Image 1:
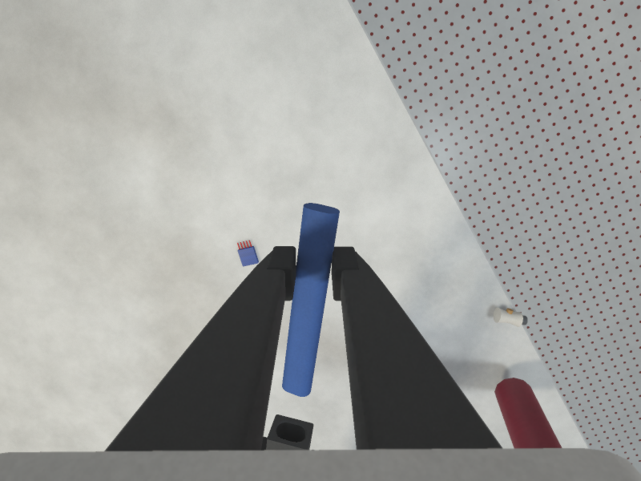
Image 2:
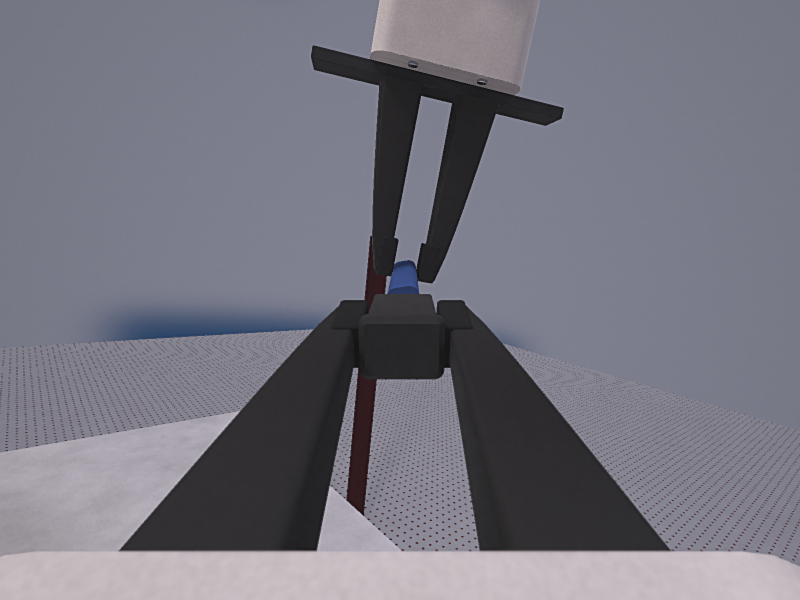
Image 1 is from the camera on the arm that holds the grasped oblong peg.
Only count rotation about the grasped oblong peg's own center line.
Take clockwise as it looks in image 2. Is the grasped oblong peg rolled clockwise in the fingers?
No
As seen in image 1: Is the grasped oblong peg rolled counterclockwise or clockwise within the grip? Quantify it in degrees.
Clockwise, 19°
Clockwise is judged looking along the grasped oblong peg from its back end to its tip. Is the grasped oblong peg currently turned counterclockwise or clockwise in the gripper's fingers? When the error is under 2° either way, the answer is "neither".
Clockwise
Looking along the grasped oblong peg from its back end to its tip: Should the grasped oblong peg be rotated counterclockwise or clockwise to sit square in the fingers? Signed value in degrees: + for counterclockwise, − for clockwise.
19
